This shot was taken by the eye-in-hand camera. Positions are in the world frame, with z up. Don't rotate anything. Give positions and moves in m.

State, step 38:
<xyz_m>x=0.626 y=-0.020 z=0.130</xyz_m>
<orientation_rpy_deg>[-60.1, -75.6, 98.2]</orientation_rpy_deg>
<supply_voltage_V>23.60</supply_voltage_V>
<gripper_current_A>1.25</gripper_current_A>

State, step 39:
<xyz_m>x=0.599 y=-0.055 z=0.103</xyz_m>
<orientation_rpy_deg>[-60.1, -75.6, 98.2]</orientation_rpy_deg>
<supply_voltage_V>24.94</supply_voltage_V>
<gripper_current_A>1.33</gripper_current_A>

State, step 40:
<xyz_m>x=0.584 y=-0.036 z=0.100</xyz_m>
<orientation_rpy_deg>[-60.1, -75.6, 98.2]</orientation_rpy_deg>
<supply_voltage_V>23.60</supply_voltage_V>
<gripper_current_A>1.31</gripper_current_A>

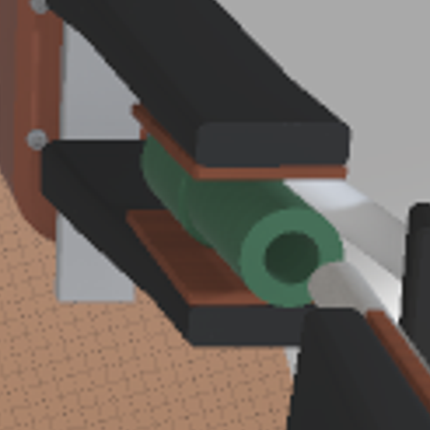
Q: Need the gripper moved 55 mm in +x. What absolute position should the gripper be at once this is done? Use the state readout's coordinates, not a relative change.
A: x=0.639 y=-0.036 z=0.100
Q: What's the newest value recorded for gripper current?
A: 1.31 A
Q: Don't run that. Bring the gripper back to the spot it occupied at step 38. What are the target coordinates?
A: x=0.626 y=-0.020 z=0.130
